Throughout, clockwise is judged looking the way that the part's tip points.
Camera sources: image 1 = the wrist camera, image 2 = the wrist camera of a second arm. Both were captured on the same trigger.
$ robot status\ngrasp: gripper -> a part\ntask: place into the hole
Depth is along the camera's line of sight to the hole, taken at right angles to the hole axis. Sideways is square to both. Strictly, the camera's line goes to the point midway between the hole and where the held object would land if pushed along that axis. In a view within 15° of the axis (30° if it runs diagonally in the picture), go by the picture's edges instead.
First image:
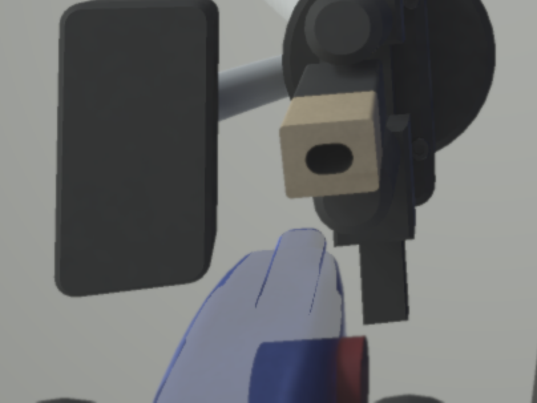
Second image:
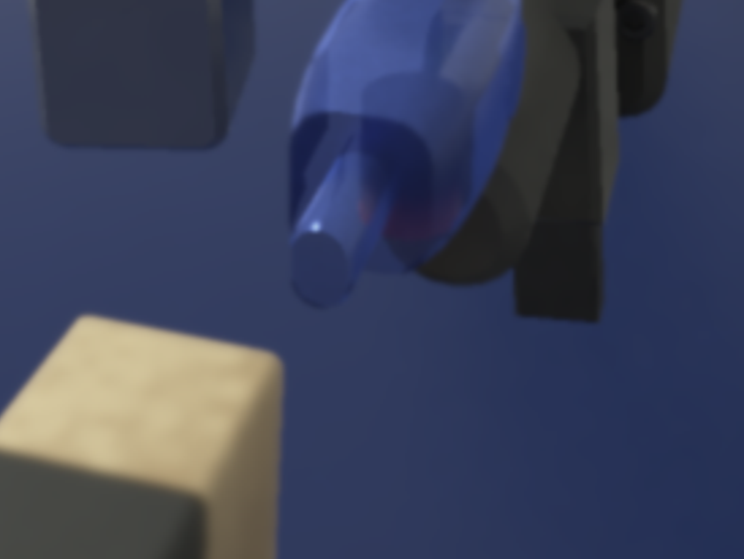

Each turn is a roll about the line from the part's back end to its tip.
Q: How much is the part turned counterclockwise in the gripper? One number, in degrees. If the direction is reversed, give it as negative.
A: +5
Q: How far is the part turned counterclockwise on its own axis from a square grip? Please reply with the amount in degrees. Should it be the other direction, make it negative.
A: +5
